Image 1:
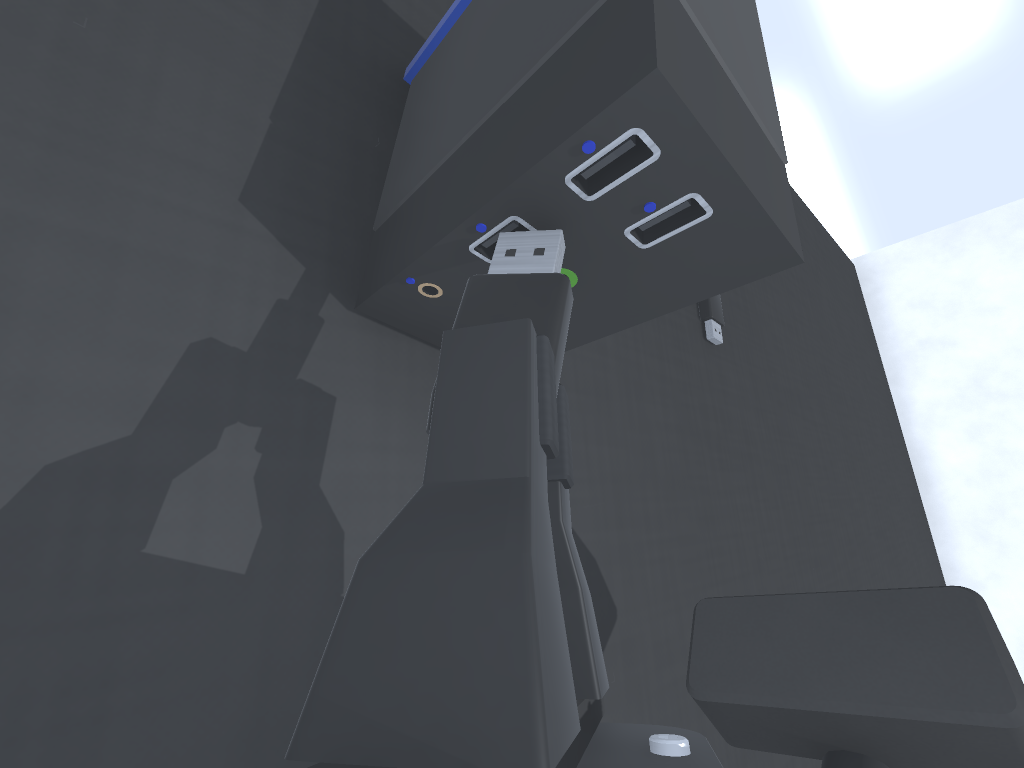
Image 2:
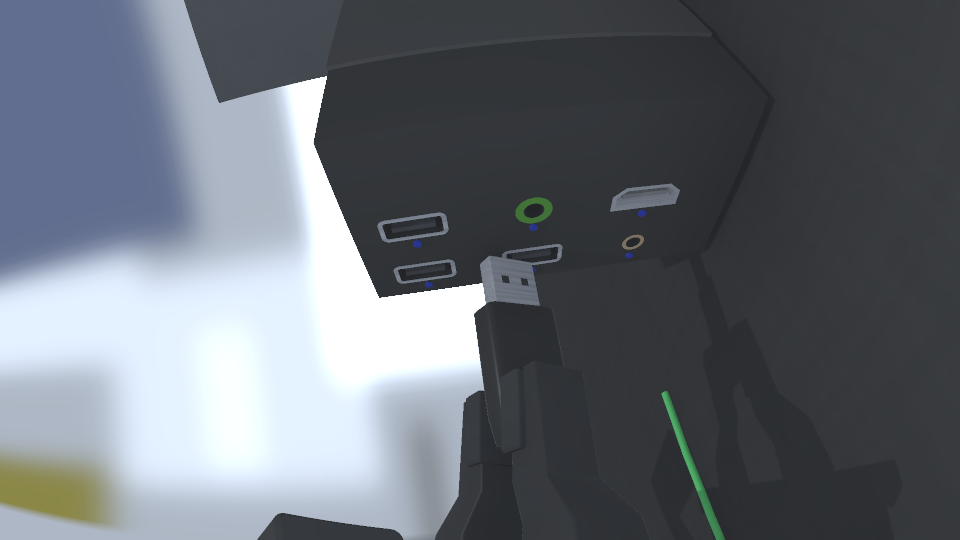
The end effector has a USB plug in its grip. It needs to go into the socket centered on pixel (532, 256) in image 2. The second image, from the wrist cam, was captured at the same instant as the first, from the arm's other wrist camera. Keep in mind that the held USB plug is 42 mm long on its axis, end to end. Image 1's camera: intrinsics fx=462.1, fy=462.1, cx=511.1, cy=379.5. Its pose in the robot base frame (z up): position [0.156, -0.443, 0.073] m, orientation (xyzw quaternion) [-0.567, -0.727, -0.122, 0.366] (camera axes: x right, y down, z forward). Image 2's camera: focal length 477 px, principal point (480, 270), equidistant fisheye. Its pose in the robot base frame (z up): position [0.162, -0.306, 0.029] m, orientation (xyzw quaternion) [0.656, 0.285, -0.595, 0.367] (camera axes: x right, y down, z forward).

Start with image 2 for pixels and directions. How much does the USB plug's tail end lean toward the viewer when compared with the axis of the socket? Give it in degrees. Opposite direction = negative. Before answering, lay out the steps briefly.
If it were straight, the USB plug would be seen about 55° from end-on
It's seen about 64° from end-on
Its tail end leans 64 - 55 = 9° away from the viewer, so its tip points toward the viewer
Answer: -9
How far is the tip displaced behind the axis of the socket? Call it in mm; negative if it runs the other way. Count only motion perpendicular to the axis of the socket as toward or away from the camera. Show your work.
Image 2: tip at (505, 262), socket at (532, 256)
Image 1: tip at (532, 239), socket at (502, 241)
Let g be the gap along the axis, d the offset away from image 2's camera, and s the offset to the right in image 2
s ≈ -6.4 mm
In image 2 it looks 0.0 mm out along the axis: 0.82 g + 0.58 d + 0.02 s = 0.0
In image 1 it looks 5.6 mm across the axis (right is positive): -0.87 d - 0.49 s = 5.6
Solving: g = 2.2 mm, d = -2.8 mm
Answer: -2.8
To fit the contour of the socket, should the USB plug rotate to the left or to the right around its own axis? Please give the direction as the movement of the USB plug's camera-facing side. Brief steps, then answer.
Across its tip, its midline runs from (484, 259) to (526, 266)
Matched to the socket, that would run from (480, 266) to (531, 259)
So it's rolled about 33° to the right
Answer: left
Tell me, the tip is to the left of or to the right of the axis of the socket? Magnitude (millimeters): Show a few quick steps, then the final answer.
Tip at (505, 262), socket at (532, 256)
Gap along the axis ≈ 2.1 mm
Pushed straight in, it lands at (504, 255)
Its miss has a component of 26.9 px to the left
Scale that way ≈ 4.18 px/mm
Offset = 26.9 / 4.18 = 6.4 mm
Answer: left, 6.4 mm
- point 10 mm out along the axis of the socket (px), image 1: (497, 283)
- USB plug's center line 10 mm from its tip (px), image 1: (522, 279)
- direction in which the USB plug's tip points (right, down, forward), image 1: [0.19, -0.85, 0.49]
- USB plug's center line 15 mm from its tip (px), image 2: (516, 322)
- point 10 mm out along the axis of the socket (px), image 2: (540, 291)
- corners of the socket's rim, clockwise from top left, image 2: (506, 253), (558, 246), (557, 259), (506, 266)
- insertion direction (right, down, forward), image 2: [-0.13, -0.81, 0.57]
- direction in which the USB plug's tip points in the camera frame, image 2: [-0.13, -0.89, 0.44]
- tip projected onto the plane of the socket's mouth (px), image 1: (533, 230)
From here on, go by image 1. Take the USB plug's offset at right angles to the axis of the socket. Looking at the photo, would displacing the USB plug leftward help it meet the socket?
Yes
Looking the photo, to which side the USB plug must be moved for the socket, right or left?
Left
